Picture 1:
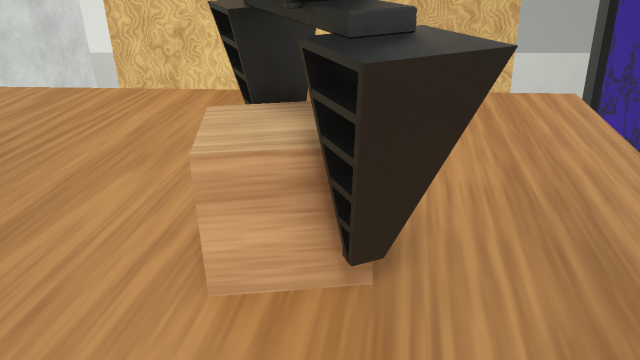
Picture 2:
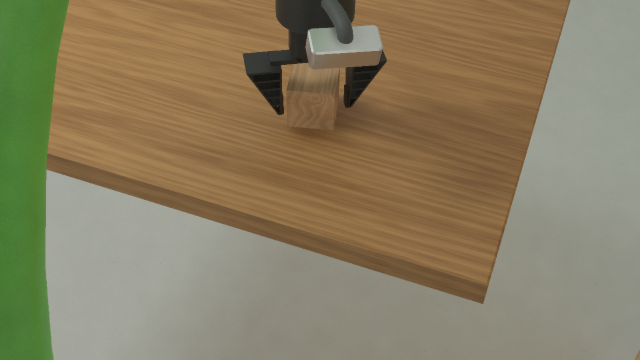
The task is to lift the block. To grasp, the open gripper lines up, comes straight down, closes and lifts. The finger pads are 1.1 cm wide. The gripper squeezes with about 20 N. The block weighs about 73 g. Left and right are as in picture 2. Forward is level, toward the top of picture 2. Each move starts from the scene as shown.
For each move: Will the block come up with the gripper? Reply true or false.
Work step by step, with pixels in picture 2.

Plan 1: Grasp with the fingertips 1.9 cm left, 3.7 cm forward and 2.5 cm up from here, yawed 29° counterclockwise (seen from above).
Open fingertips: (272, 78) and (320, 55)
Their height above the table: 4.0 cm
Way in: clear.
The fingers overlap it by 0.7 cm from their tips.
They meet a corner or a slope.
That's too steep for friction to hold.
Answer: false

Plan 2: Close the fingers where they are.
Open fingertips: (283, 111) and (344, 104)
Their height above the table: 1.5 cm
Way in: clear.
The fingers overlap it by 3.2 cm from their tips.
Width at the pads: 5.3 cm
Once gripped, the pads press on it about 15° from head-on.
Weight: about 73 g
Center of mass: (313, 95), 1.1 cm horizontally from the middle of where it's gripped
The pads can hold that.
Answer: true

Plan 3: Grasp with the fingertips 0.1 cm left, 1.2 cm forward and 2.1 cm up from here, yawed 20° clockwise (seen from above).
Open fingertips: (282, 81) and (344, 88)
Their height above the table: 3.6 cm
Way in: clear.
The fingers overlap it by 1.1 cm from their tips.
Width at the pads: 4.9 cm
Once gripped, the pads press on it head-on.
Weight: about 73 g
Center of mass: (313, 95), 0.1 cm horizontally from the middle of where it's gripped
The pads can hold that.
Answer: true

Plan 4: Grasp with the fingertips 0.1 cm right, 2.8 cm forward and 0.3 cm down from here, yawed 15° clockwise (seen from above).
Open fingertips: (284, 91) and (344, 95)
Their height above the table: 1.3 cm
Way in: clear.
The fingers overlap it by 3.5 cm from their tips.
Width at the pads: 4.8 cm
Once gripped, the pads press on it head-on.
Weight: about 73 g
Center of mass: (313, 95), 1.7 cm horizontally from the middle of where it's gripped
The pads can hold that.
Answer: true

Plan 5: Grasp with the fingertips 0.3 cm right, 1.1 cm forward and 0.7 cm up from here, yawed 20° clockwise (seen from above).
Open fingertips: (286, 92) and (347, 99)
Their height above the table: 2.3 cm
Way in: clear.
The fingers overlap it by 2.5 cm from their tips.
Width at the pads: 4.9 cm
Once gripped, the pads press on it head-on.
Weight: about 73 g
Center of mass: (313, 95), 0.1 cm horizontally from the middle of where it's gripped
The pads can hold that.
Answer: true
